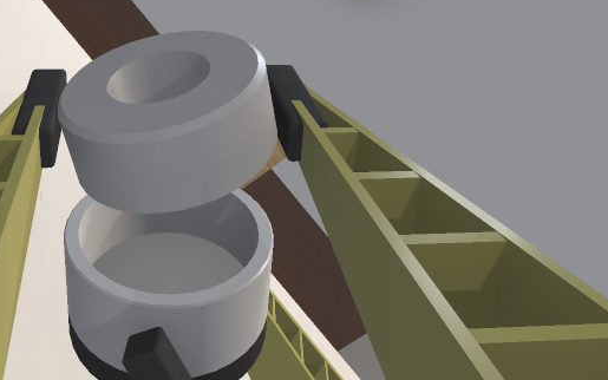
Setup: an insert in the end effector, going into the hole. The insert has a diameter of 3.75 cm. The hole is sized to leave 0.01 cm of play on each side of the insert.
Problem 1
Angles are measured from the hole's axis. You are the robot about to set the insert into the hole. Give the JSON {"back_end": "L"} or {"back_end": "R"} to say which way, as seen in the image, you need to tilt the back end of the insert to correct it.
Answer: {"back_end": "R"}
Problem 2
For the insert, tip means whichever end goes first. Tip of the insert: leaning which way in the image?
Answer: Right
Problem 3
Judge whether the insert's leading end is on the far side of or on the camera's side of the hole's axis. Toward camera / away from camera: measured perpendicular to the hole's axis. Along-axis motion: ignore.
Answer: Camera's side
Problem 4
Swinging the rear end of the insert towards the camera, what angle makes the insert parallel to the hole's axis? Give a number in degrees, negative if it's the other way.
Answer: -2.1
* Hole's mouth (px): (168, 227)
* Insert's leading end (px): (175, 144)
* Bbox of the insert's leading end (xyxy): [77, 91, 276, 213]
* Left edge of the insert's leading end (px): (77, 161)
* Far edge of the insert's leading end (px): (175, 94)
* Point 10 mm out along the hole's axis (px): (169, 187)
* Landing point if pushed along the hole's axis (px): (173, 254)
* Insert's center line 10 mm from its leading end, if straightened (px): (176, 95)
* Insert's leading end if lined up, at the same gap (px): (169, 121)
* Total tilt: 13.0 degrees
